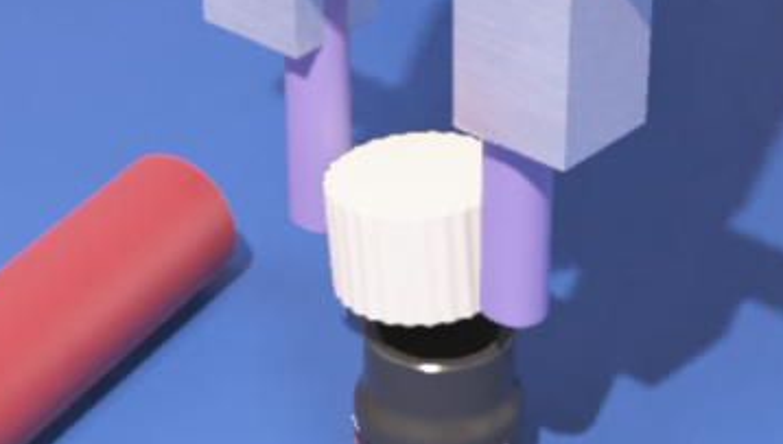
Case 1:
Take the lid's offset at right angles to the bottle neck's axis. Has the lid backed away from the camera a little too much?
No

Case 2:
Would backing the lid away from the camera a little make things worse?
No

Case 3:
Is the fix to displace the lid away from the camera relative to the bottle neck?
Yes

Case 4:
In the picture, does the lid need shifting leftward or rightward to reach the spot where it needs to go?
It needs shifting rightward.

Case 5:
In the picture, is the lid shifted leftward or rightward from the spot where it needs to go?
It's shifted leftward.

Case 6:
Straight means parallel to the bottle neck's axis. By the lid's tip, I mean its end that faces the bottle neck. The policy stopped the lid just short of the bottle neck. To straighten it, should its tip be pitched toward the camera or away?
Its tip should be pitched away from the camera.

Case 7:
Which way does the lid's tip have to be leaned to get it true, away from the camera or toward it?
Away

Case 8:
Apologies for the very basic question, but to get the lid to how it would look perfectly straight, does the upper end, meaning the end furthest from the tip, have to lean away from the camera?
No

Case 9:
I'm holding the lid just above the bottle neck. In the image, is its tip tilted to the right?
Yes

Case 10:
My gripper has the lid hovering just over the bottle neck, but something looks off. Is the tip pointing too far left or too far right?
Too far right.

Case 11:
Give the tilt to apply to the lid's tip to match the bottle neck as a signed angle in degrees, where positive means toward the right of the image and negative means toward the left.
-4°
